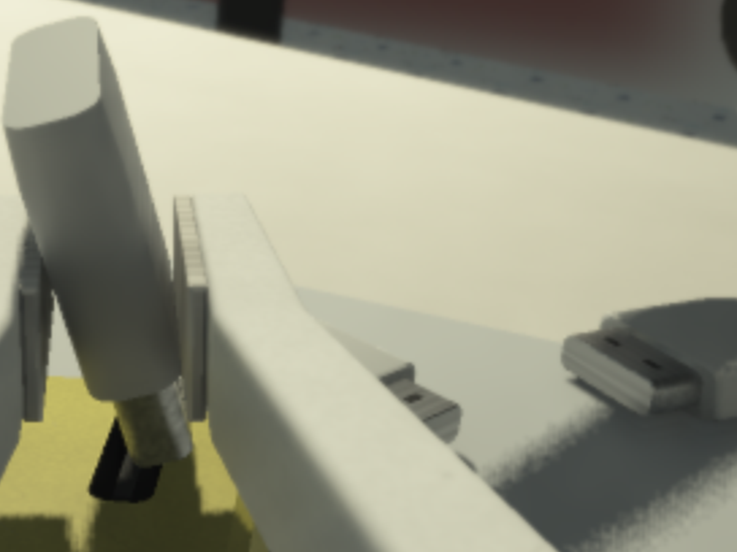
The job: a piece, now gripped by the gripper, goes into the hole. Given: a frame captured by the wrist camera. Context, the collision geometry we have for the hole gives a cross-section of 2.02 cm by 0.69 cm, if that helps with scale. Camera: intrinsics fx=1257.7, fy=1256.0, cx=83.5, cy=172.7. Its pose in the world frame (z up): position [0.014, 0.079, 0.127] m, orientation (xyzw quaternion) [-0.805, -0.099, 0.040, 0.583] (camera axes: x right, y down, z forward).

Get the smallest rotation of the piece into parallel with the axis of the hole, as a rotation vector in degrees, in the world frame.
[-12, 12, -1]

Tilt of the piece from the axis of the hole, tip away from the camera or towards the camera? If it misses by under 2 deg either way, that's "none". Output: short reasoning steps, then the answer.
If it were straight, the piece would be seen about 62° from end-on
It's seen about 53° from end-on
Its rear end leans 62 - 53 = 9° towards the camera, so its tip points away from the camera
Final answer: away

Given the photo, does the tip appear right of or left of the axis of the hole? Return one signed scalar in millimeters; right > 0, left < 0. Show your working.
Tip at (157, 404), hole at (134, 450)
Gap along the axis ≈ 5.8 mm
Pushed straight in, it lands at (158, 452)
Its miss has a component of 24.3 px right
Scale that way ≈ 9.3 px/mm
Offset = 24.3 / 9.3 = 2.6 mm
Final answer: 2.6

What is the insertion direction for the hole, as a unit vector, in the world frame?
[0.09, 0.00, -1.00]

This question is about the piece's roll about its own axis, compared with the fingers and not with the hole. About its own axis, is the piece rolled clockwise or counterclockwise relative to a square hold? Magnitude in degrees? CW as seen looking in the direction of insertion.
1 deg counterclockwise

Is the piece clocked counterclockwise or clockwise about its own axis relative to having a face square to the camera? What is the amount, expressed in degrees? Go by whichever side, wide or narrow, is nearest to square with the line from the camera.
7 deg clockwise

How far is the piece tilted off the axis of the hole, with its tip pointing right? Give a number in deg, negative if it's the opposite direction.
13

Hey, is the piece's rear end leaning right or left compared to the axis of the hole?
left

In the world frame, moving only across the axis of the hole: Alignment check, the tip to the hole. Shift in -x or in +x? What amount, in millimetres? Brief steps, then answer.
Move right ≈ -2.6 mm, along [0.98, 0.17, 0.08]
Move away from the camera ≈ 0.5 mm, along [-0.17, 0.99, -0.01]
x: -2.6 × 0.98 + 0.5 × -0.17 = -2.6 mm
Final answer: 2.6 mm -x

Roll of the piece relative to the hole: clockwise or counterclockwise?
counterclockwise

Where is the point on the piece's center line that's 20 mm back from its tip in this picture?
(108, 247)

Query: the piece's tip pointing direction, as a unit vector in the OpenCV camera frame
[0.27, 0.86, 0.43]

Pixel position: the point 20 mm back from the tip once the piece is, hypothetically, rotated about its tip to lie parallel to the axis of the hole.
(154, 227)

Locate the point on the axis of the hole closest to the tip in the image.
(133, 402)

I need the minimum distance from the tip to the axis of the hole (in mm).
2.7

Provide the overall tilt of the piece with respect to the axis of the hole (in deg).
16
